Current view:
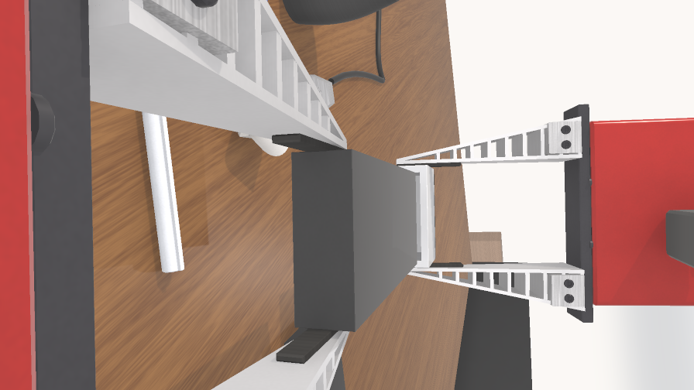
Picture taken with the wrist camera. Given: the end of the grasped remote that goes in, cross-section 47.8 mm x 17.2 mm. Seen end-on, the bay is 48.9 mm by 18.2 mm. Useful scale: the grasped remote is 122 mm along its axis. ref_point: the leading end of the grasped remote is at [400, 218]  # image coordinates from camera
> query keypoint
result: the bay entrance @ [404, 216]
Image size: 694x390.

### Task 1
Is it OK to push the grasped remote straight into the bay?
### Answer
Yes. It's lined up and straight, so push it straight in.
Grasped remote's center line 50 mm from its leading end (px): [380, 223]
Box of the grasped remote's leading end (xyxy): [383, 172, 417, 263]
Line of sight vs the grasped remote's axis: 10°
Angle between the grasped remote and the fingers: 0°
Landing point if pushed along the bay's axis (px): [404, 217]
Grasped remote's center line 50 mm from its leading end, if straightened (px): [380, 223]
